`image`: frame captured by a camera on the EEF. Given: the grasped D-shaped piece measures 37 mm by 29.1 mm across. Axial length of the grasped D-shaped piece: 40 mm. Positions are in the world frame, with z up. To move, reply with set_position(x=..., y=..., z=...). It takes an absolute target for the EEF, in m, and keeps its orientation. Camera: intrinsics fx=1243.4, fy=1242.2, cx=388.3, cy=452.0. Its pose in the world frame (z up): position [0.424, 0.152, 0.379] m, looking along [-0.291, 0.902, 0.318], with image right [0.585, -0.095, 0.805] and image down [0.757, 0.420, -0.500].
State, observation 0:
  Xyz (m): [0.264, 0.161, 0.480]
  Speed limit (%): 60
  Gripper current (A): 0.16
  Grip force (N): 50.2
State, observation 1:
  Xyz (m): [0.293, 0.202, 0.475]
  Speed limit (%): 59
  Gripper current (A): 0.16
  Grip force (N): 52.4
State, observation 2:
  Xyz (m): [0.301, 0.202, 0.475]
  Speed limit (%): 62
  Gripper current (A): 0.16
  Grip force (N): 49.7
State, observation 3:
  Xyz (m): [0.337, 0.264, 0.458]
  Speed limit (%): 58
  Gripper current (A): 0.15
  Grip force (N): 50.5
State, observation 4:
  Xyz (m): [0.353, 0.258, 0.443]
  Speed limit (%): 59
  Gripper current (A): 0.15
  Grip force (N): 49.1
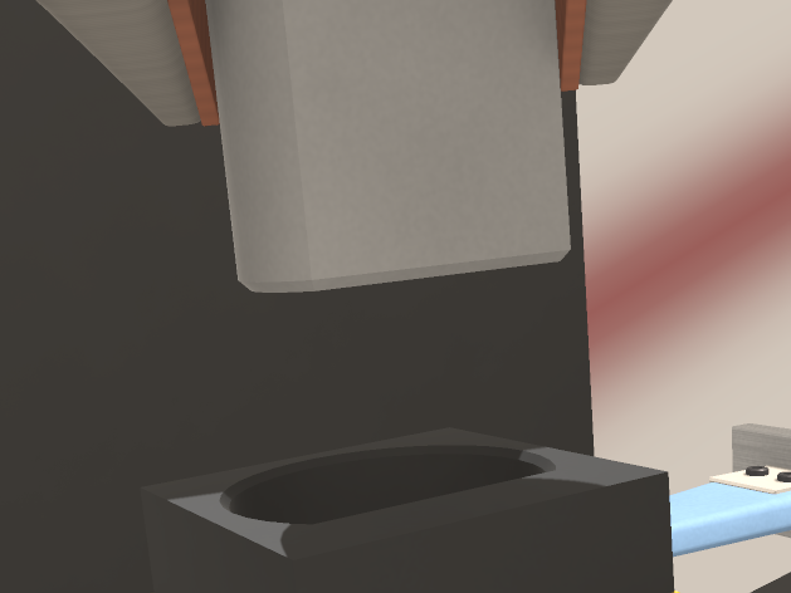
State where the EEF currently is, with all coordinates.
[0.353, 0.258, 0.443]
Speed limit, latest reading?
59%
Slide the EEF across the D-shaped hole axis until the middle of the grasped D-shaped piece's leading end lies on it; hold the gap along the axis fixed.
set_position(x=0.348, y=0.264, z=0.442)
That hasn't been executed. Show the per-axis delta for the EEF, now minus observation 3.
[0.016, -0.006, -0.015]
